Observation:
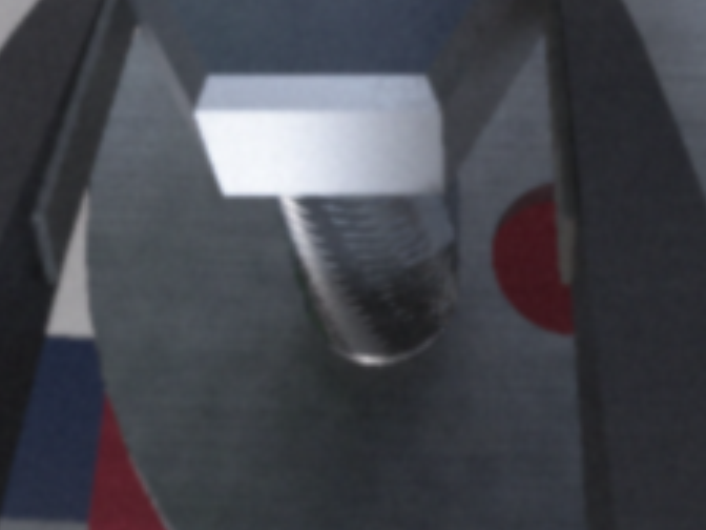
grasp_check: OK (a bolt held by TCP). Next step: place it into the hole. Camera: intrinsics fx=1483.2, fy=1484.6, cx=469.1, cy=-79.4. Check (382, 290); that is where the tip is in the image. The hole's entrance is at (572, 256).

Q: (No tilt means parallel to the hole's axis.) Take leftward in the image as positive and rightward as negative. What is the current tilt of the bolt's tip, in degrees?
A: -5°
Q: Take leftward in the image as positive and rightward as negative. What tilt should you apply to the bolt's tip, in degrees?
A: 5°
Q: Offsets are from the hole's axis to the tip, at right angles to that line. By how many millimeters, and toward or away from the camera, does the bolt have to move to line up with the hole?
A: 12.2 mm away from the camera.
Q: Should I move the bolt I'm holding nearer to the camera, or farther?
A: I should move it farther.
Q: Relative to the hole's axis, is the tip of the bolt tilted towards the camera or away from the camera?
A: Away
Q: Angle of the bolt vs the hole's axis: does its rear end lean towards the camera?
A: Yes
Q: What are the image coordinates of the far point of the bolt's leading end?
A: (402, 224)
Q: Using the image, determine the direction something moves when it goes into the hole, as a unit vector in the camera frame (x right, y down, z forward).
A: [-0.10, 0.56, 0.82]
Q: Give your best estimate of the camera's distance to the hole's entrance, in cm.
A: 20.0 cm
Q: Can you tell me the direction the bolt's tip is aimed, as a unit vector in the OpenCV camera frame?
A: [0.00, 0.54, 0.84]
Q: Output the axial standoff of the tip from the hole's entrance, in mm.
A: 1.1
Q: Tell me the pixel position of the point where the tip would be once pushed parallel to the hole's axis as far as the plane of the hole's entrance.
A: (381, 293)
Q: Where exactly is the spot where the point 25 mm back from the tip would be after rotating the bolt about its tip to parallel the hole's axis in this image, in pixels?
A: (392, 211)
